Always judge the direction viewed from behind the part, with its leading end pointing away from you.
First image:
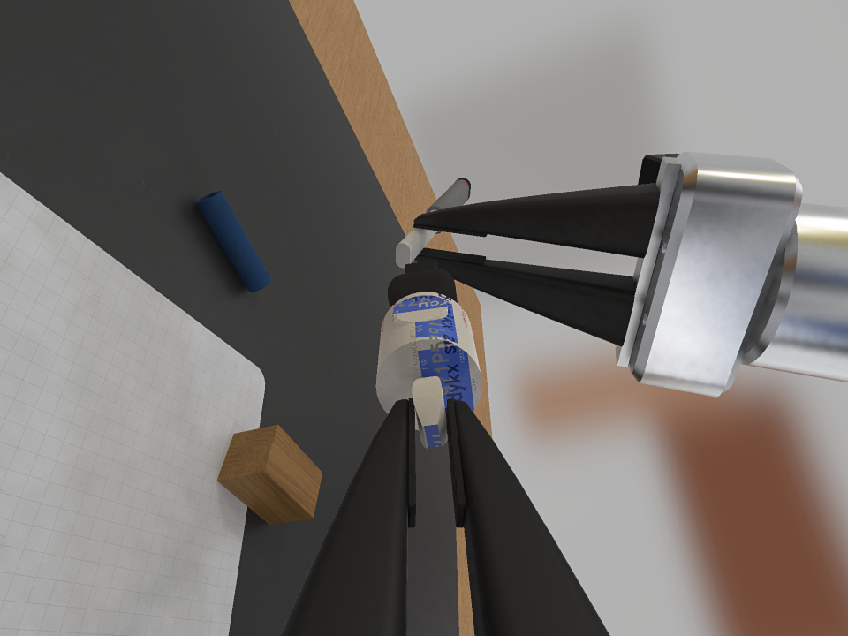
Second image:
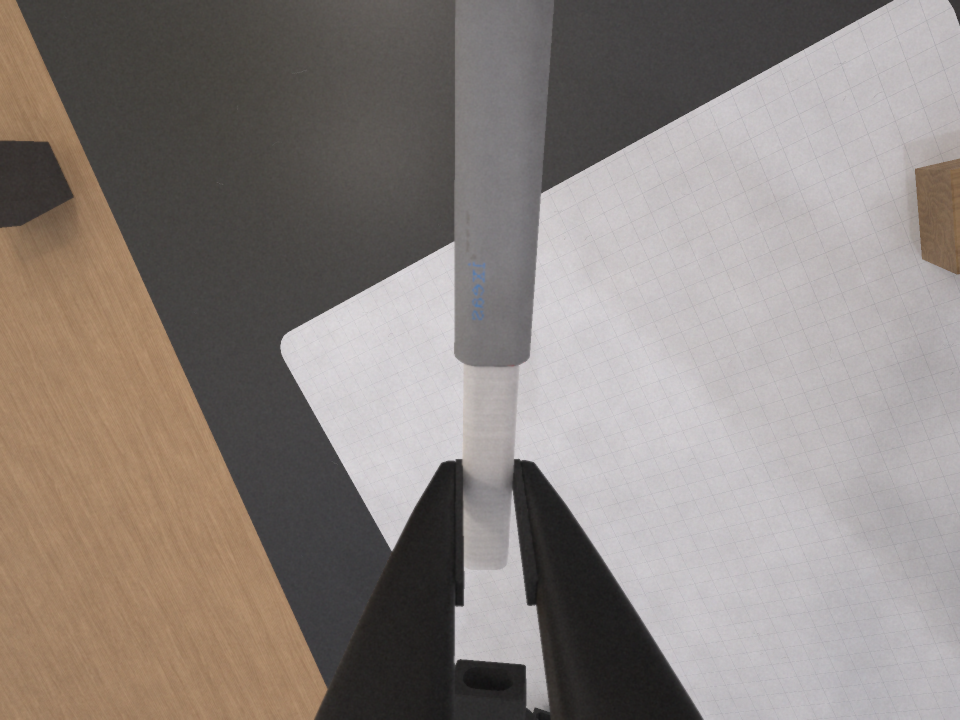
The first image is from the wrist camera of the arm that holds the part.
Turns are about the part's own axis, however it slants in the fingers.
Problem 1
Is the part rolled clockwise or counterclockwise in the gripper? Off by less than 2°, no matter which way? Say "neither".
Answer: counterclockwise
